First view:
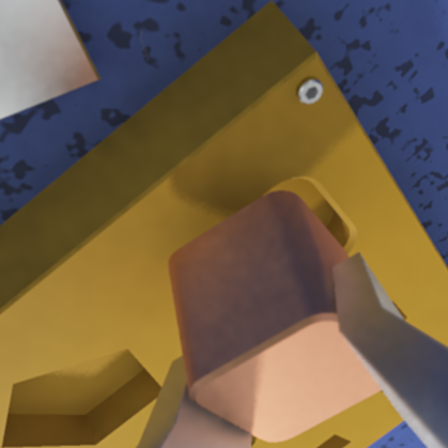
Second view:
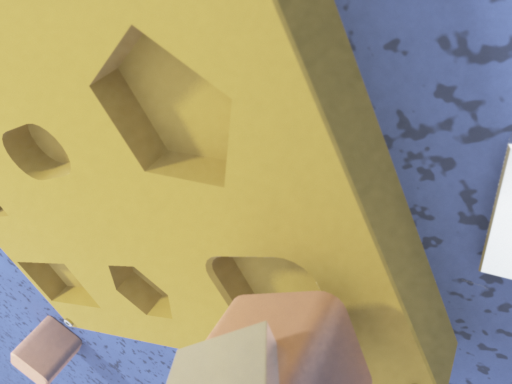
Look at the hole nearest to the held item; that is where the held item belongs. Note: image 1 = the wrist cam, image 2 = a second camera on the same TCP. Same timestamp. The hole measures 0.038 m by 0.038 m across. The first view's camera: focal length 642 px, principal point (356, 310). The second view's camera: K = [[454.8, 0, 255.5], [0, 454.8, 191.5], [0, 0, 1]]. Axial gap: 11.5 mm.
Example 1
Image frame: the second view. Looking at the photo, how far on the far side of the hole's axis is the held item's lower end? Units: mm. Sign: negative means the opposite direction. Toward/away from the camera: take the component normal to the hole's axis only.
-11.1
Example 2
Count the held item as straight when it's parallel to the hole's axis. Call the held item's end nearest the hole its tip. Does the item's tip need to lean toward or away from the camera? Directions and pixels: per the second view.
It needs to lean toward the camera.
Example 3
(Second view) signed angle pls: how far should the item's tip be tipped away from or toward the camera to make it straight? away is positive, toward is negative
-13°
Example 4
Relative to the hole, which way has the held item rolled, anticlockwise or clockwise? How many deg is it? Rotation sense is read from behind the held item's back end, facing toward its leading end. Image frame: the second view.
0°
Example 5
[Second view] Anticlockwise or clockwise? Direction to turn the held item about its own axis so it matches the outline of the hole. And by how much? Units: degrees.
0°
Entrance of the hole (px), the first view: (276, 254)
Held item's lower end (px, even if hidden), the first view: (262, 260)
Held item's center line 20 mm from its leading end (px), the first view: (281, 326)
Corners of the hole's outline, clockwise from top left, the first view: (176, 269), (301, 170), (360, 241), (256, 321)
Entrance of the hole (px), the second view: (273, 305)
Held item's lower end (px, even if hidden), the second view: (300, 340)
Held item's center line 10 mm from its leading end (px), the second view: (288, 368)
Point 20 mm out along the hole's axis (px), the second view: (241, 359)
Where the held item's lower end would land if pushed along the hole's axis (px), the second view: (317, 308)
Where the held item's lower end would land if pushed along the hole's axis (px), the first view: (242, 227)
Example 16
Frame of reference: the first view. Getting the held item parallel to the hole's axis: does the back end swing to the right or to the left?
Right
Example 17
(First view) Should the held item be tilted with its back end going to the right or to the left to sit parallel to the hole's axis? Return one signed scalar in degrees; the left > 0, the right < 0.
-11
